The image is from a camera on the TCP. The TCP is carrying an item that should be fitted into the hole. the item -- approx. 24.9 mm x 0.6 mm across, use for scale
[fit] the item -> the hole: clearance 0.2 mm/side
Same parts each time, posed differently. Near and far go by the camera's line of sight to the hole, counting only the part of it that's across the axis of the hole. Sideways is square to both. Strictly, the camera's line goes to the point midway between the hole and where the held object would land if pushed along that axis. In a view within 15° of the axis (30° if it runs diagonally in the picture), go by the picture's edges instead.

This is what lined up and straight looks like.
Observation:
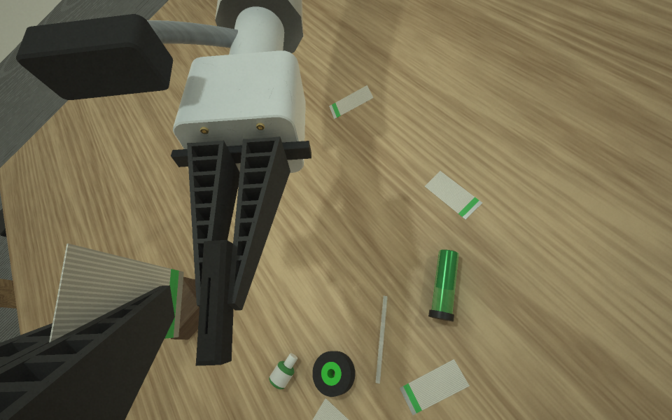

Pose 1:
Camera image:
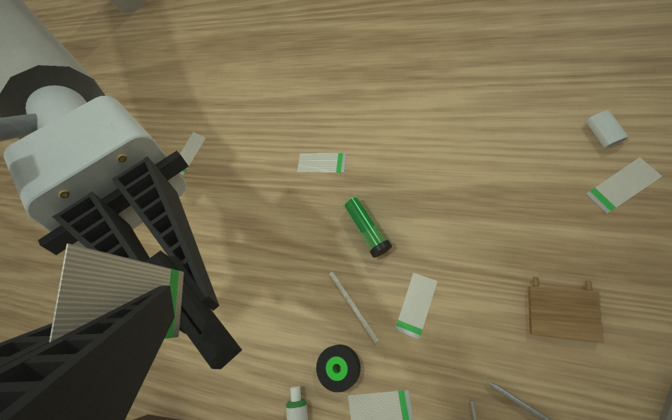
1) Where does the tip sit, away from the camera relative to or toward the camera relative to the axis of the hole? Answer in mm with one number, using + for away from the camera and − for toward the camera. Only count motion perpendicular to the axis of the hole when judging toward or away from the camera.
-2.1
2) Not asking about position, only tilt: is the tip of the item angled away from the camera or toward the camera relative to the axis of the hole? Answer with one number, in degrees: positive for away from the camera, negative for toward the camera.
-1.4
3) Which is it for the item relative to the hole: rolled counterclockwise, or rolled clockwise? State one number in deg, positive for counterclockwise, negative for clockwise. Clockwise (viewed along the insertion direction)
-40.9

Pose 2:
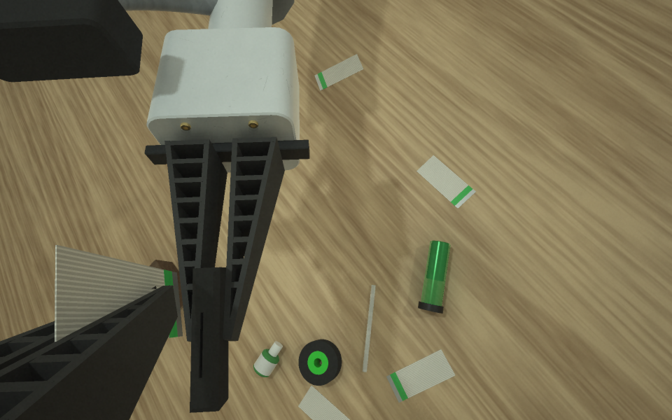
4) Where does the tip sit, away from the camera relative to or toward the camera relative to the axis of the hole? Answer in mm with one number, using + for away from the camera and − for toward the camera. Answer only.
0.4
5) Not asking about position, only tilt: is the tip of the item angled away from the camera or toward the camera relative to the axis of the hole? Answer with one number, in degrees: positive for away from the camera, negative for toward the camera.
-1.9
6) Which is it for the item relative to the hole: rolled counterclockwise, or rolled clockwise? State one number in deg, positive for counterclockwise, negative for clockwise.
10.5

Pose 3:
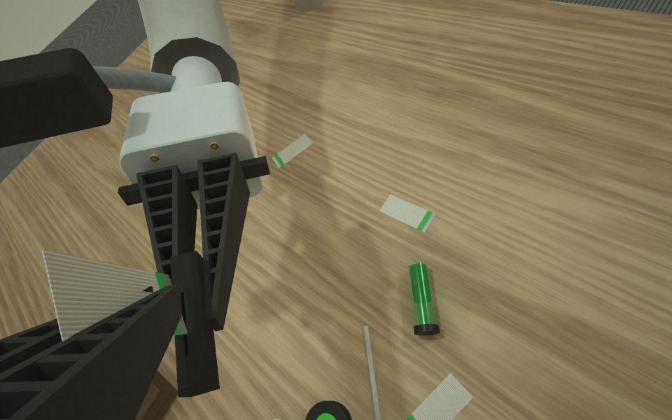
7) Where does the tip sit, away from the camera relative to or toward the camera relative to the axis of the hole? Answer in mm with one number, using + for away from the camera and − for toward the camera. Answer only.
4.1
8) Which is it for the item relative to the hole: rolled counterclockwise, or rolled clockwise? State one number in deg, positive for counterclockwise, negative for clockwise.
10.1

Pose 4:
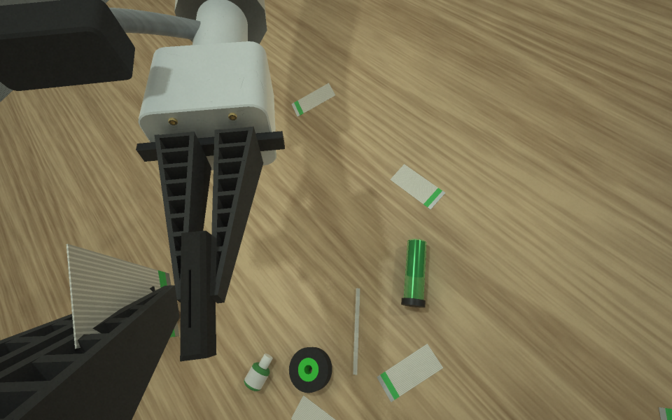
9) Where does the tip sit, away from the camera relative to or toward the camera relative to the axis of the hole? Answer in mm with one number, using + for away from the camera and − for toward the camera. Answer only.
-1.1
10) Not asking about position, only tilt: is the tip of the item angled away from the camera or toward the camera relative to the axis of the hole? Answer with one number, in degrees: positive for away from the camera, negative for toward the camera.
0.0
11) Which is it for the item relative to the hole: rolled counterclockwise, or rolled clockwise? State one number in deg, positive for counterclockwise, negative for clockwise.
10.0

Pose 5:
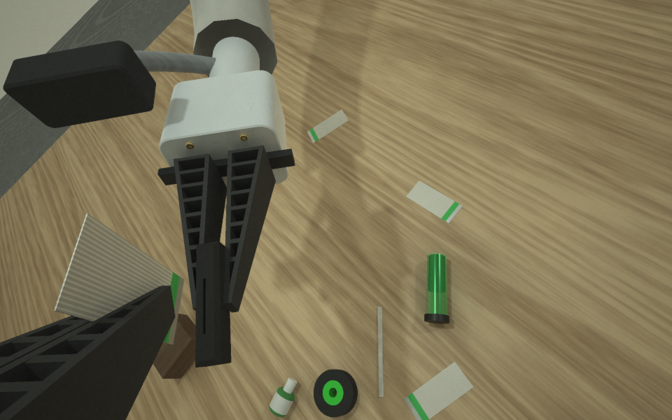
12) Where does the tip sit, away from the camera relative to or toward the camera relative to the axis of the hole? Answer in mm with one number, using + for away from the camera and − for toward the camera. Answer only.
-2.3
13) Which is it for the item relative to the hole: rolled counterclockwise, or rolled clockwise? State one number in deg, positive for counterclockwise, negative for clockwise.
-6.1
